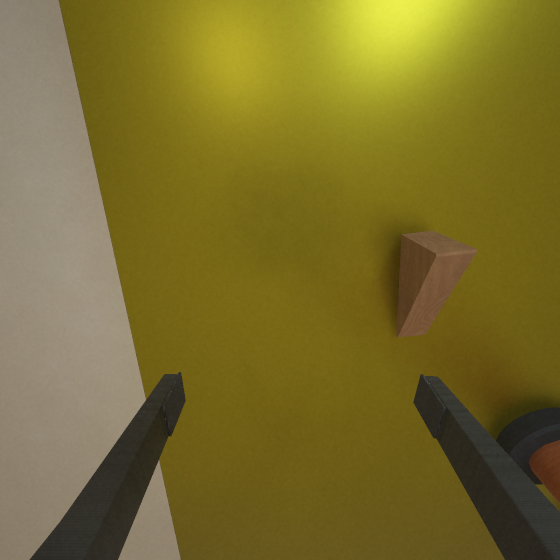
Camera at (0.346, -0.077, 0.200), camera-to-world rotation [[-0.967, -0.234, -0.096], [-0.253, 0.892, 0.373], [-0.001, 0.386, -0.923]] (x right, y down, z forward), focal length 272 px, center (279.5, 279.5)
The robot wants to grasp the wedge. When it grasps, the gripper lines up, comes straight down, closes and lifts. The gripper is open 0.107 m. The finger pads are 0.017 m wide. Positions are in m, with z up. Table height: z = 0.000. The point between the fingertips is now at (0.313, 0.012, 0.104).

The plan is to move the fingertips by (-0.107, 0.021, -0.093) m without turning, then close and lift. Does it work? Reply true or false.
false
